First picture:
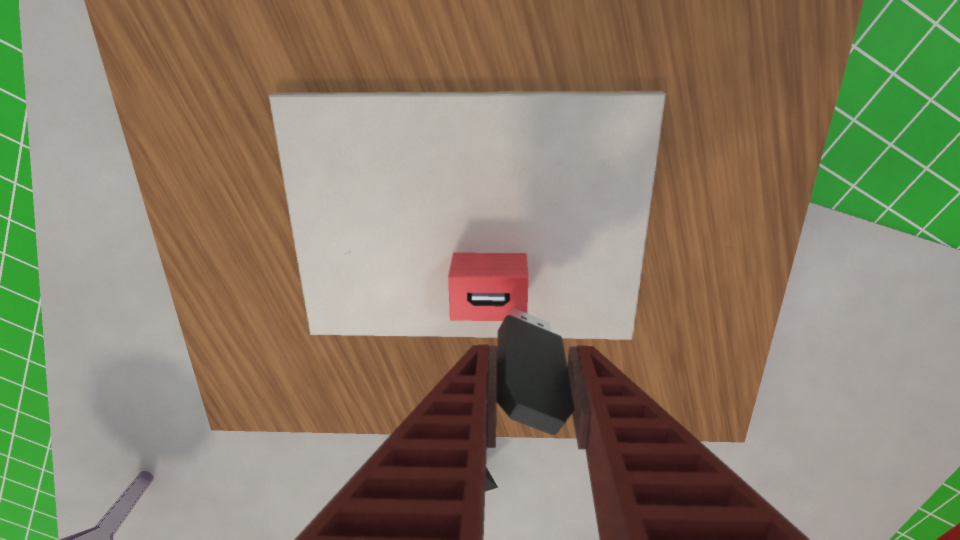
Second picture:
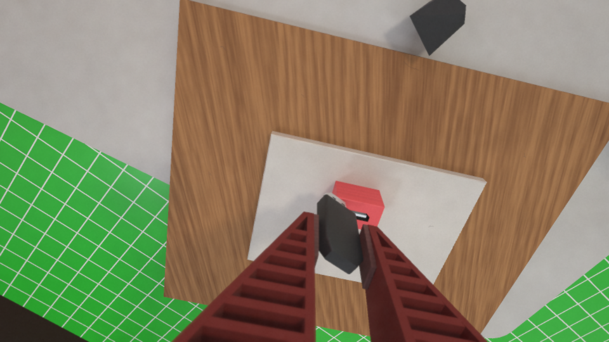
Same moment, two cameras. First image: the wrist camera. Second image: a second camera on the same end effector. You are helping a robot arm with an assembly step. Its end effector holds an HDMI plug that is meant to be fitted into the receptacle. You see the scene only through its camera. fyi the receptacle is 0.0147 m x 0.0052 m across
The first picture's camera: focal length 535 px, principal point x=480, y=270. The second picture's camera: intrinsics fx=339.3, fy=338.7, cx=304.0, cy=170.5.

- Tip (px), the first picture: x=528, y=320
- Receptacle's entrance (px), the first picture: x=488, y=299
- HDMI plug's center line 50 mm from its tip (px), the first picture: x=536, y=419
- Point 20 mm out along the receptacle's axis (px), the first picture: x=486, y=331
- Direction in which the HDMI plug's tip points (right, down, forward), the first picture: [0.04, -0.43, 0.90]
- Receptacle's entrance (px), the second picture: x=356, y=215
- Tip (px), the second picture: x=335, y=200
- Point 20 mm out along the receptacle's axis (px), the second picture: x=360, y=237
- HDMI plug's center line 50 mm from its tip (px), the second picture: x=340, y=262
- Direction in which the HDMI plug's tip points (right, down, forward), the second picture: [0.04, -0.43, 0.90]
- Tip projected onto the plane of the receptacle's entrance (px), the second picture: x=335, y=199
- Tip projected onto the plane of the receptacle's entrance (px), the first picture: x=528, y=318
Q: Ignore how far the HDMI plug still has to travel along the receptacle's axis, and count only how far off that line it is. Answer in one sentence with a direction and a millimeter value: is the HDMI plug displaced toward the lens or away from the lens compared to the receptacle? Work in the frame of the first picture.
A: It is displaced 7.7 mm away from the lens.
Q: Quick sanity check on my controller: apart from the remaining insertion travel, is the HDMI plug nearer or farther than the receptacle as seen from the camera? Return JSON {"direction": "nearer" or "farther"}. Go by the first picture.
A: {"direction": "farther"}
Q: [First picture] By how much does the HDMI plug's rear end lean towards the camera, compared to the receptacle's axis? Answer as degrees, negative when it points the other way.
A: 0
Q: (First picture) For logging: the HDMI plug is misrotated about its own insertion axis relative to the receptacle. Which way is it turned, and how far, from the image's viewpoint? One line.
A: clockwise 25 degrees
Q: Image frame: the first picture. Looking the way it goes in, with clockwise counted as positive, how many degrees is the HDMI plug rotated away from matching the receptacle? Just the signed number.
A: +25
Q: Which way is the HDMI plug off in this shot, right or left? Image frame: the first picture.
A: It's off to the right.
